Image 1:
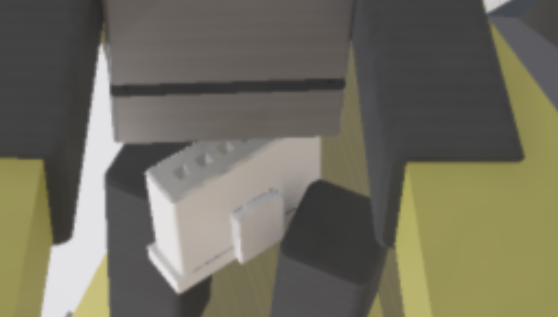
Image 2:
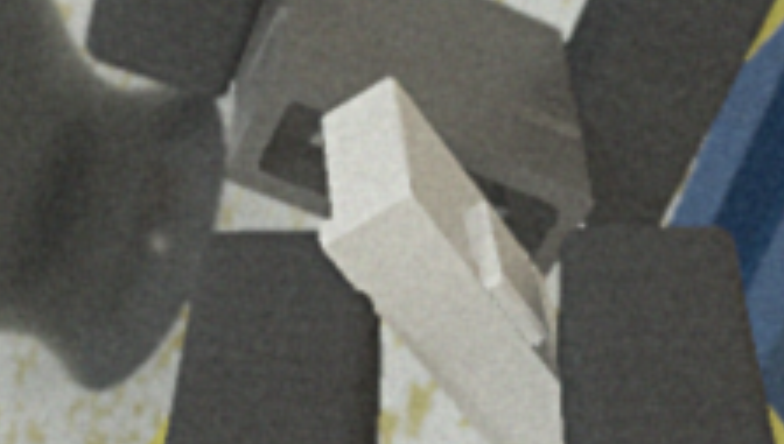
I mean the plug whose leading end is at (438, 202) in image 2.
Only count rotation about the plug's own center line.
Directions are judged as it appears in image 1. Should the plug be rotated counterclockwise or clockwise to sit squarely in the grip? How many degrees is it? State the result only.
counterclockwise, 31°

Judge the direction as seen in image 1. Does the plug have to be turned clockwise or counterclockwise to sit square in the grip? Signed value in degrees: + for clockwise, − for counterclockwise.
-31

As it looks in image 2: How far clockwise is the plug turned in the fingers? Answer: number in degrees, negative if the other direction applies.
-31

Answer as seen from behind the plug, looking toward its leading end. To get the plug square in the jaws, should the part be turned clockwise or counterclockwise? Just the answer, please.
clockwise
